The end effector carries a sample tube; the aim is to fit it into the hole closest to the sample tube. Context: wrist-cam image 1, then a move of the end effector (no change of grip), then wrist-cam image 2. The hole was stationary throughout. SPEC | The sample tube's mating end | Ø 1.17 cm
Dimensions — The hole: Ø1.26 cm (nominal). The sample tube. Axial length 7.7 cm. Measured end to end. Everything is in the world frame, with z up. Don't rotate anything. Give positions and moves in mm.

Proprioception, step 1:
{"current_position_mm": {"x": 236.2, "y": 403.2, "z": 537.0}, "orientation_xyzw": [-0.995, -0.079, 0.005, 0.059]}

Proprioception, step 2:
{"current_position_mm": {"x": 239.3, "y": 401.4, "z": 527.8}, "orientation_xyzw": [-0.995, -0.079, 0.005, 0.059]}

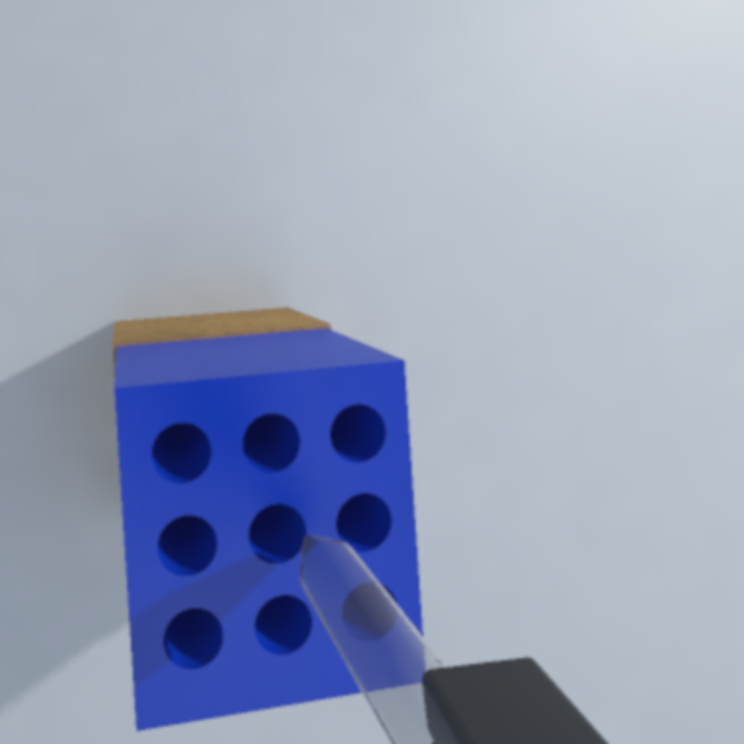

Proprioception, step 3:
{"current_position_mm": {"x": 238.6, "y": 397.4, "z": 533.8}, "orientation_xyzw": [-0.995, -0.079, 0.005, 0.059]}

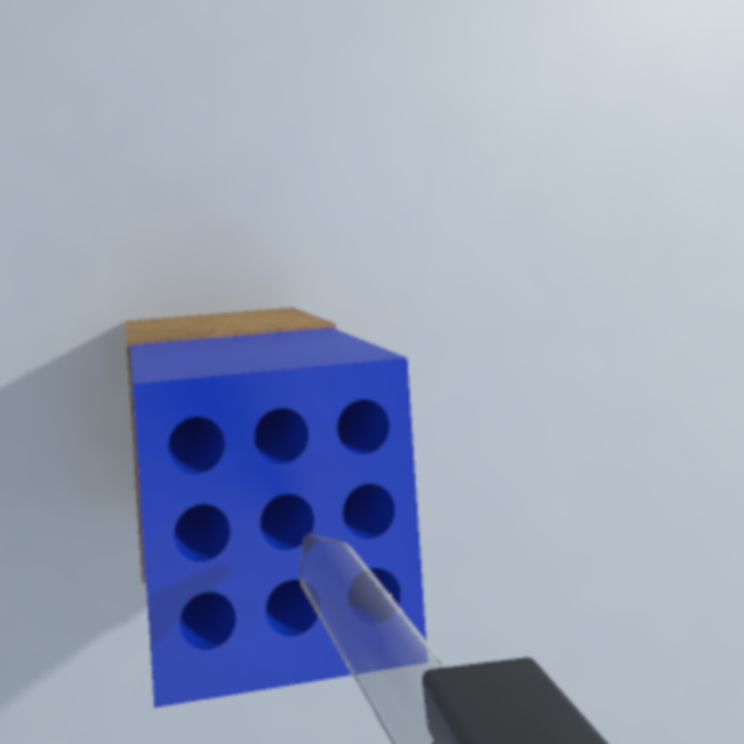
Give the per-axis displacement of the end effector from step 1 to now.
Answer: {"x": 2.4, "y": -5.8, "z": -3.2}
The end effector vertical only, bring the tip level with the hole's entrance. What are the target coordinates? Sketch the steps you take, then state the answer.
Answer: Now at {"x": 238.6, "y": 397.4, "z": 533.8}
Move by {"x": 0.0, "y": 0.0, "z": -8.5}
x: 238.6 + 0.0 = 238.6
y: 397.4 + 0.0 = 397.4
z: 533.8 - 8.5 = 525.3
Final answer: {"x": 238.6, "y": 397.4, "z": 525.3}
